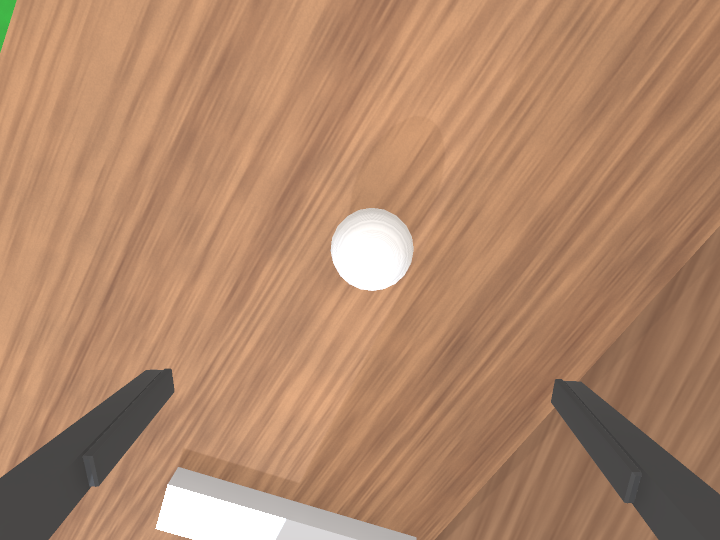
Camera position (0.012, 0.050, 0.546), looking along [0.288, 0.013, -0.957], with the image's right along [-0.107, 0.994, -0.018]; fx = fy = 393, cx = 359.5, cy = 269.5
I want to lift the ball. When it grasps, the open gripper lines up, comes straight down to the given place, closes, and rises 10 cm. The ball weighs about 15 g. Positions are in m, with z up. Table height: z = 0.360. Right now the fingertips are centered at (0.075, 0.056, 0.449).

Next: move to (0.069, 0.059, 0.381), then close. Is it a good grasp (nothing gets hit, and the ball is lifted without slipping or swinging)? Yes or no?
No

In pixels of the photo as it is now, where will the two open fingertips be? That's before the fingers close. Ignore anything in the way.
(252, 285) and (493, 291)

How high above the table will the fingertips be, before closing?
0.021 m

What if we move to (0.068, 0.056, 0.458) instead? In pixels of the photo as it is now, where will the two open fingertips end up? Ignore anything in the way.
(156, 375) and (575, 387)

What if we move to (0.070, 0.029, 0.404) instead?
(159, 297) and (434, 303)
